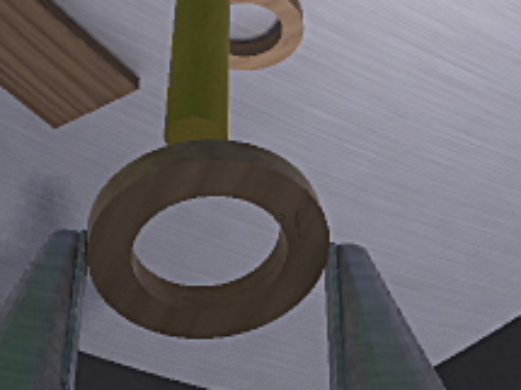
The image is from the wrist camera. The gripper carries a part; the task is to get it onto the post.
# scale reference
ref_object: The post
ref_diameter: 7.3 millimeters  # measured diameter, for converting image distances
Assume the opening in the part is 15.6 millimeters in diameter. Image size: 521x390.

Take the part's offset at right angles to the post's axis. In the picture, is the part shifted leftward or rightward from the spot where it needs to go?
It's shifted rightward.
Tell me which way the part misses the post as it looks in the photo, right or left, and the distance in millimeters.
Right, 1.5 millimeters
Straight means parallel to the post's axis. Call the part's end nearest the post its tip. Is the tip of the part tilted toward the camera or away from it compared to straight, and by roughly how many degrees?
Away from the camera, 19°
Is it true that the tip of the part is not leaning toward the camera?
Yes
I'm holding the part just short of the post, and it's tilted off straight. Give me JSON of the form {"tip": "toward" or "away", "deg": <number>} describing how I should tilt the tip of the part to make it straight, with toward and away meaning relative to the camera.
{"tip": "toward", "deg": 19}
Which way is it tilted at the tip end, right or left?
left
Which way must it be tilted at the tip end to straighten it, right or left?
right
